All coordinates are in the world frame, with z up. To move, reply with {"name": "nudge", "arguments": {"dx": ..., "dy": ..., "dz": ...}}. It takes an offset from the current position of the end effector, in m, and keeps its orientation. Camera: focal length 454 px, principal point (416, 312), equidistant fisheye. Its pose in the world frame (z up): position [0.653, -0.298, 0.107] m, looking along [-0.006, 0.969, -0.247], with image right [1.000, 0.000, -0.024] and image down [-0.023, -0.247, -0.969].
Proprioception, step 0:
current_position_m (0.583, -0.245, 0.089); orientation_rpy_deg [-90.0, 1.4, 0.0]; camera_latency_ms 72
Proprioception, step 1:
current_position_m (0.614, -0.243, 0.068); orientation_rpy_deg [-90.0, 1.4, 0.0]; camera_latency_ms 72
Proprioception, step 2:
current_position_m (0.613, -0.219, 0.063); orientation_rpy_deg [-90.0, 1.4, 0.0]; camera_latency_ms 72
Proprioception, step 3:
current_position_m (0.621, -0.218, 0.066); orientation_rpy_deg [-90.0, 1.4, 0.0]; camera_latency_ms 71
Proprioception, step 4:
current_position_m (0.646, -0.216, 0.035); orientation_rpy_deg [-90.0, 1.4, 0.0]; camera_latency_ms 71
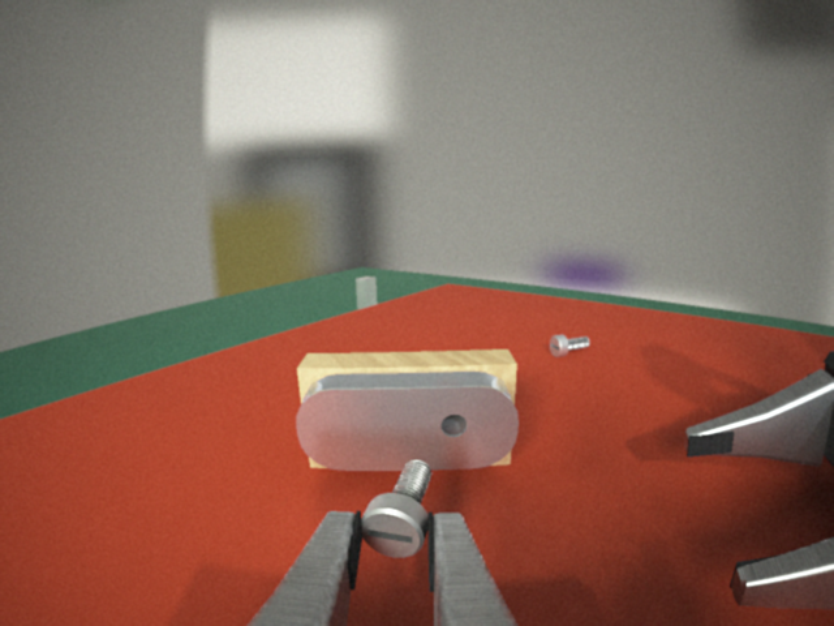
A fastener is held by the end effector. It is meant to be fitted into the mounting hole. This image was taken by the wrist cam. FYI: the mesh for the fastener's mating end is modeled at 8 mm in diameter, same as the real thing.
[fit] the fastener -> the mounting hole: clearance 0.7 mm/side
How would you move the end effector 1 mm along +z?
{"name": "nudge", "arguments": {"dx": 0.000, "dy": 0.000, "dz": 0.001}}

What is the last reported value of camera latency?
71 ms

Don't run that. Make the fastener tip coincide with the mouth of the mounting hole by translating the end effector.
{"name": "nudge", "arguments": {"dx": 0.013, "dy": 0.038, "dz": -0.007}}
